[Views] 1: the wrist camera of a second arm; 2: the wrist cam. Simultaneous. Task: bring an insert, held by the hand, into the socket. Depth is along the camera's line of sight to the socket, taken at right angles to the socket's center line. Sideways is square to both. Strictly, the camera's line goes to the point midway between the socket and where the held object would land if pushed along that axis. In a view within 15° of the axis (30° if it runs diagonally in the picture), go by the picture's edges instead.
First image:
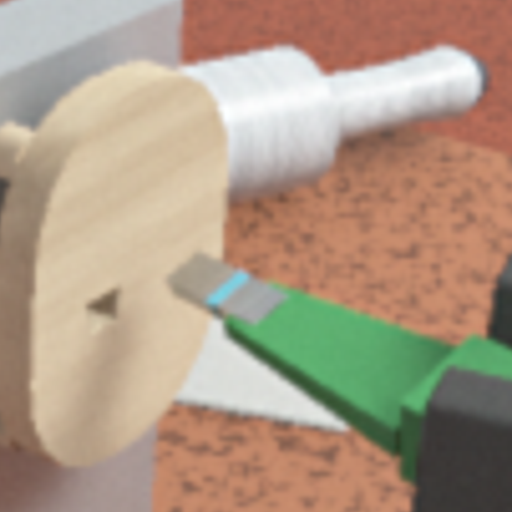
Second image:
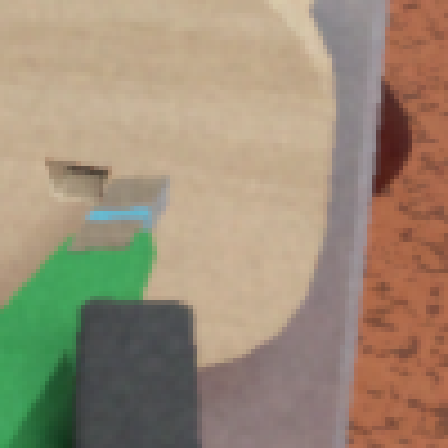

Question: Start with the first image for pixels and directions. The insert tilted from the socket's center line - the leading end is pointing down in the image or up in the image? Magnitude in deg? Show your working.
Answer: Leading end at (181, 274)
20 mm back along its center line: (346, 359)
If it were straight, that would be at (359, 337)
The difference has a component of 25.4 px down in the image
At about 10.73 px/mm, that's 25.4 / 10.73 = 2.4 mm
Its back end leans asin(2.4 / 20) = 7° that way, so its leading end points up in the image
=> 7 deg up

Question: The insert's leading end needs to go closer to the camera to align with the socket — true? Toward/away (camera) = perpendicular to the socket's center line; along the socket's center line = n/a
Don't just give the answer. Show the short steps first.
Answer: The first image: leading end at (181, 274), socket at (103, 310)
The second image: leading end at (146, 190), socket at (75, 182)
Let g be the gap along the axis, d the offset away from the first image's camera, and s the offset downward in the first image
s ≈ -5.9 mm
In the first image it looks 6.0 mm out along the axis: 0.86 g + 0.51 d + 0.01 s = 6.0
In the second image it looks 5.4 mm across the axis (right is positive): 0.99 d - 0.13 s = 5.4
Solving: g = 4.3 mm, d = 4.7 mm
=> Yes

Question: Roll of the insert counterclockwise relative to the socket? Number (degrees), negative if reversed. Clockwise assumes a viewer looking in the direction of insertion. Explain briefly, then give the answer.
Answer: Across its leading end, its midline runs from (165, 288) to (198, 261)
Matched to the socket, that would run from (165, 282) to (197, 267)
So it's rolled about 16° counterclockwise
=> 16

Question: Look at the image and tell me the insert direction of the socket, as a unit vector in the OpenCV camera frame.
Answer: [-0.82, -0.30, 0.49]

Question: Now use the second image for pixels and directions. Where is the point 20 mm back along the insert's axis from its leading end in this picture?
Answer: (62, 327)

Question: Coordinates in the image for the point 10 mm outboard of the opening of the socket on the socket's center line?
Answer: (43, 238)

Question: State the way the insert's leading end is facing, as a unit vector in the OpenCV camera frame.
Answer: [0.34, -0.37, 0.87]

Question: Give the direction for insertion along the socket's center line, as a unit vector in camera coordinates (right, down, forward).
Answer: [0.25, -0.30, 0.92]

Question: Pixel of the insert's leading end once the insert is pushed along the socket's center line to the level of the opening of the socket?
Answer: (157, 167)

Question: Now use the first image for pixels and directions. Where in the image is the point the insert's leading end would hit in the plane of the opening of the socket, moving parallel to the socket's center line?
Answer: (146, 262)

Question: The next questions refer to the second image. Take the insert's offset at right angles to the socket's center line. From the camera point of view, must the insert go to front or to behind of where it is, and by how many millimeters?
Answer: To behind, 5.1 mm

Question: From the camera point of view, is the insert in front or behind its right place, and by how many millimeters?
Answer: In front, 5.1 mm
